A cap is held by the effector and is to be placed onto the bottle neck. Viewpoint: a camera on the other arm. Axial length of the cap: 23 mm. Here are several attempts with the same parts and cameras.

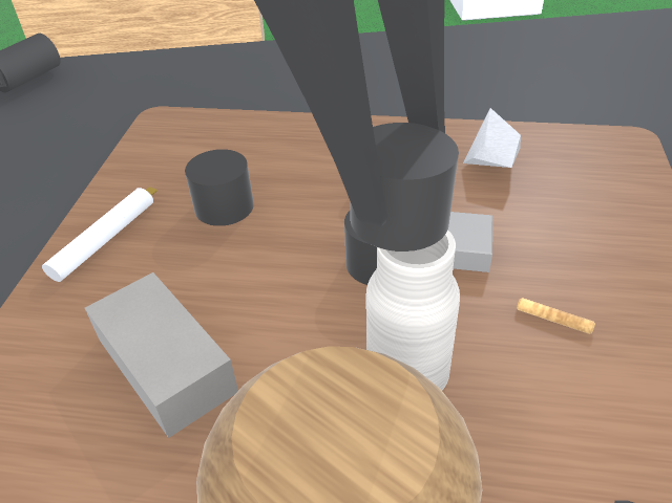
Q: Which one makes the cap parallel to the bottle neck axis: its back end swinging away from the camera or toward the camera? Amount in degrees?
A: Toward, 2°
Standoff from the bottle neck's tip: 8.4 mm

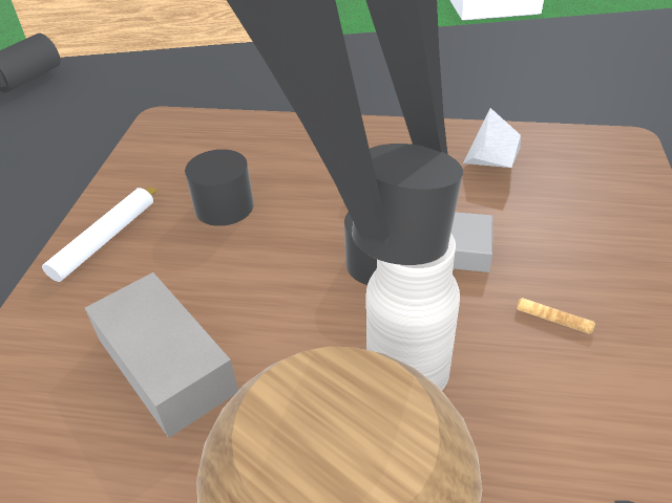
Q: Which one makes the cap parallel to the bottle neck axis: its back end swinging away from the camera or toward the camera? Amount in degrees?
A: Toward, 10°
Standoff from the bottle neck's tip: 2.8 mm

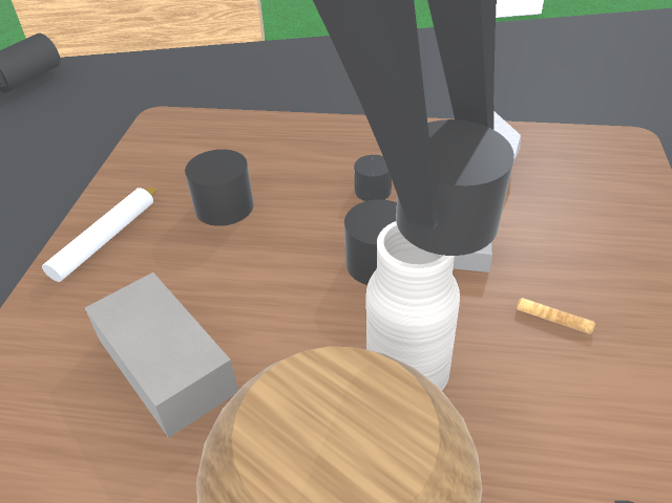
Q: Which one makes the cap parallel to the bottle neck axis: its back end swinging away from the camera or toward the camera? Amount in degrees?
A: Away, 2°
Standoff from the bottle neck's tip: 11.5 mm

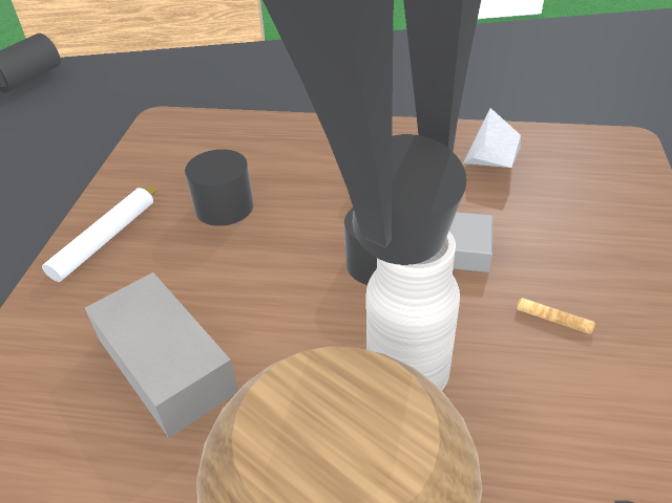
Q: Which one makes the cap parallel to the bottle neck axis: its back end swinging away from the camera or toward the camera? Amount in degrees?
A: Away, 14°
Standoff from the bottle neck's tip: 4.0 mm

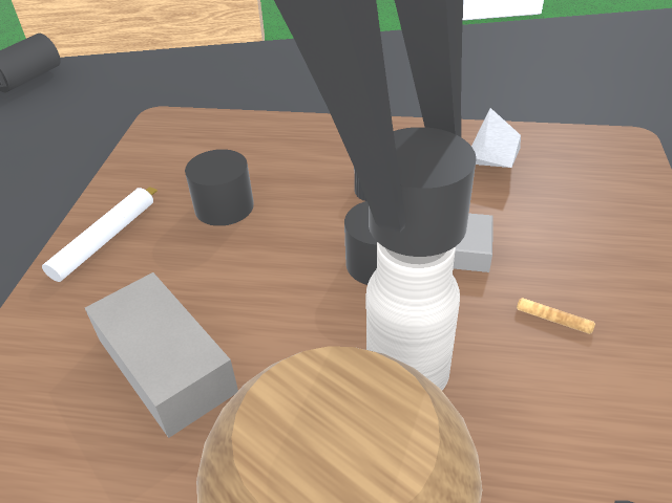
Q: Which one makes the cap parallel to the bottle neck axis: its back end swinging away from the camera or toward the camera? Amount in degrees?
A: 0°
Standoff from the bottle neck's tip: 6.7 mm

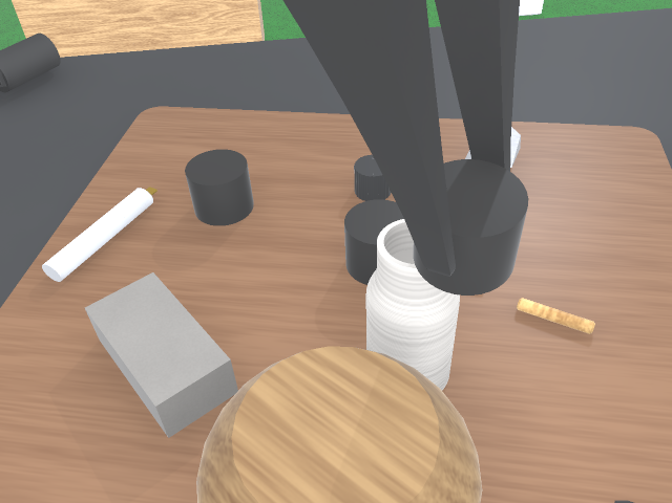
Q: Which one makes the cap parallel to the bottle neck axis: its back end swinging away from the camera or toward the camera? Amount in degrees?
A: Away, 7°
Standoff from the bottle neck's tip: 2.5 mm

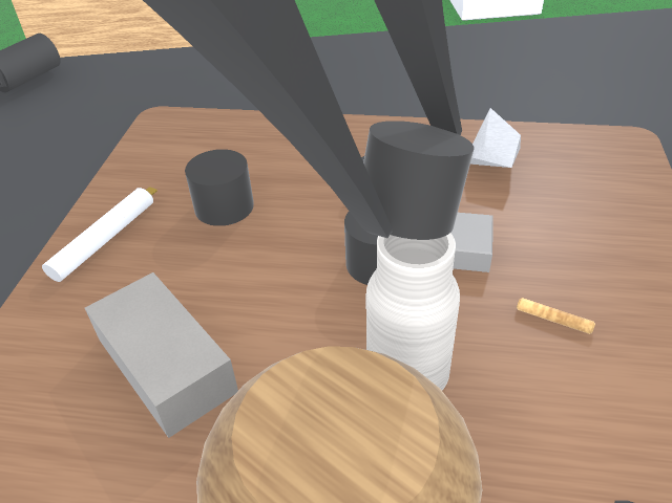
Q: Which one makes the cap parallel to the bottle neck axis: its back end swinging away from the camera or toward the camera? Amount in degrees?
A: Toward, 16°
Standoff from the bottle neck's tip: 10.1 mm

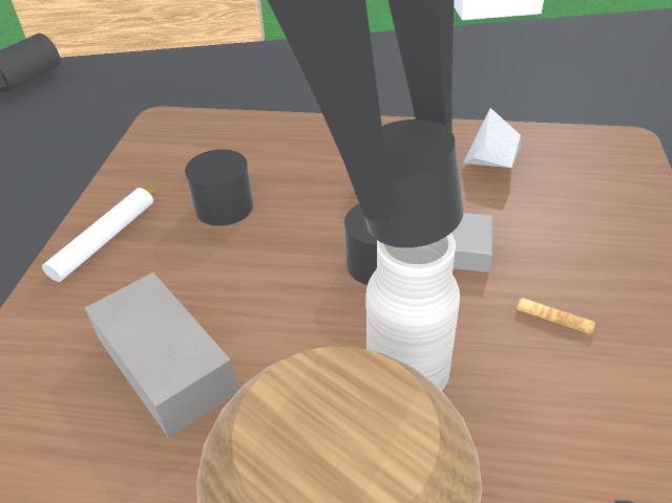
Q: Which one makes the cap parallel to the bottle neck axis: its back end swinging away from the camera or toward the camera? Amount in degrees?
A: 0°
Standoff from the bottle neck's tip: 7.7 mm
